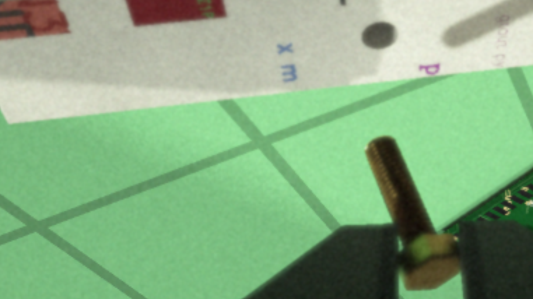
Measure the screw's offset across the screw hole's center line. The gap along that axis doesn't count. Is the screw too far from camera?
Yes
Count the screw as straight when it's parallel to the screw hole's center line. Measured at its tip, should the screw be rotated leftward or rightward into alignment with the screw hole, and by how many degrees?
Rightward, 10.9°
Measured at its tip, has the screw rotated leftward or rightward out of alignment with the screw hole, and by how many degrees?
Leftward, 10.9°
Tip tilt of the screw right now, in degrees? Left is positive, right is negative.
+10.9°
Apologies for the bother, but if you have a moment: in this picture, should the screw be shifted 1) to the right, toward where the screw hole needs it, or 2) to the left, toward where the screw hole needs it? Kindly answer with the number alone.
1
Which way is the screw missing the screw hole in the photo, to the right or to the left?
It's missing it to the left.
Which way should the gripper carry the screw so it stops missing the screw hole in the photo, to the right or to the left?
It should carry it to the right.
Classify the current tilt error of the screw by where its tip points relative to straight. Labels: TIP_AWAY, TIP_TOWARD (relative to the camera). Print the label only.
TIP_TOWARD
